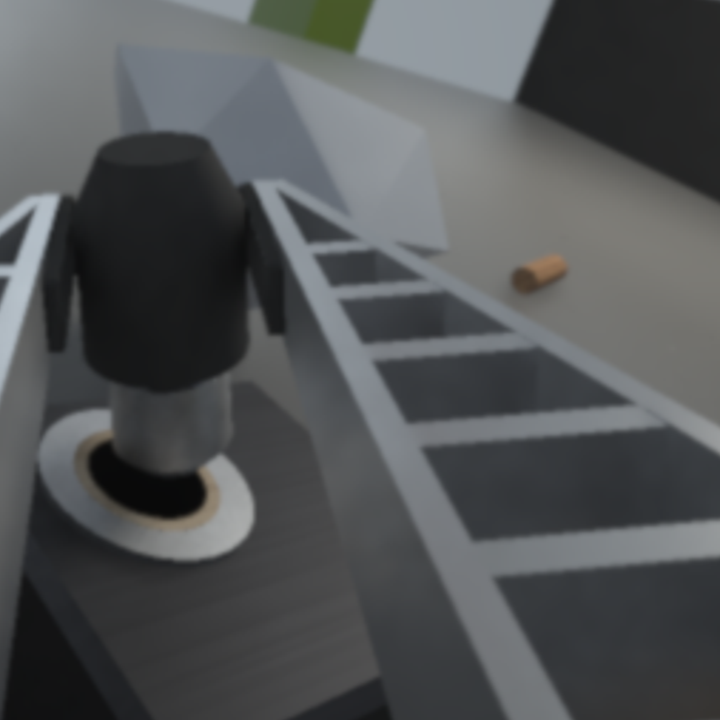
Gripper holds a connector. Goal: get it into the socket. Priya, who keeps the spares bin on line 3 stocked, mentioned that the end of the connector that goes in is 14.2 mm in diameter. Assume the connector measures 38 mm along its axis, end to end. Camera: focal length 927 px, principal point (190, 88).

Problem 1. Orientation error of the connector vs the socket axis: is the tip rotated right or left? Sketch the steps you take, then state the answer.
Tip at (173, 449)
30 mm back along its center line: (158, 214)
If it were straight, that would be at (252, 221)
The difference has a component of 90.5 px left
At about 8.87 px/mm, that's 90.5 / 8.87 = 10.2 mm
Its tail end leans asin(10.2 / 30) = 20° that way, so its tip points right
=> right

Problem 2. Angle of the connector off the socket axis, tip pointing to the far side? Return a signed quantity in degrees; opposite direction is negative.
6

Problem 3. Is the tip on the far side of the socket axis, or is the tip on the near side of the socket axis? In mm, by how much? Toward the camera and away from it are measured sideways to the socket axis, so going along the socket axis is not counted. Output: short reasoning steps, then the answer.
Tip at (173, 449), socket at (147, 476)
Gap along the axis ≈ 1.9 mm
Pushed straight in, it lands at (168, 463)
Its miss has a component of 19.7 px to the far side
Scale that way ≈ 4.87 px/mm
Offset = 19.7 / 4.87 = 4.0 mm
=> far side, 4.0 mm

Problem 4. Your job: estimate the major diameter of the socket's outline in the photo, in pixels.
127 px

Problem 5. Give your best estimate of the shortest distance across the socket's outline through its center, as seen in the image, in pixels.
74 px

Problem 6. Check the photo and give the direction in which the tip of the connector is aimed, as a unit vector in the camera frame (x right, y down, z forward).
[0.05, 0.97, 0.23]

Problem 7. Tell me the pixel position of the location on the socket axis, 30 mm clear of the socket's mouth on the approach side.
(228, 242)
